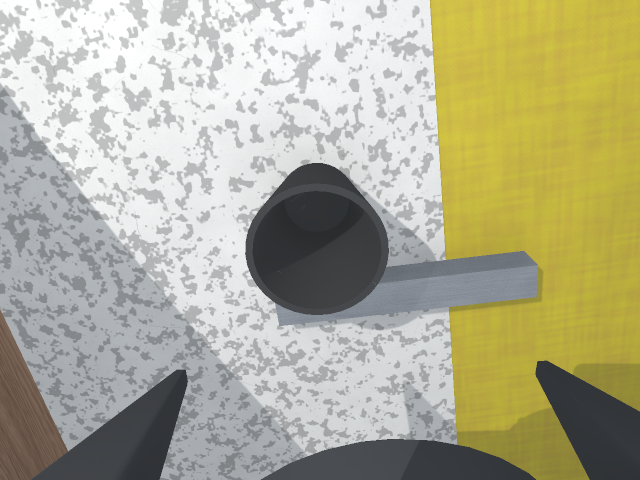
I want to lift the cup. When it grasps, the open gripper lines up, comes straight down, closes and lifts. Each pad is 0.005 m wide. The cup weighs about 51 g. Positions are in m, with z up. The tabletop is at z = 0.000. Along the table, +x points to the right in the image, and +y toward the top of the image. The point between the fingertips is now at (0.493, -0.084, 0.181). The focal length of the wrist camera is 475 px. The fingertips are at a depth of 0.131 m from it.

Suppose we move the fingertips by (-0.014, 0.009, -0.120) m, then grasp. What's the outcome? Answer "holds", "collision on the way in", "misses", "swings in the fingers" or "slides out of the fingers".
holds
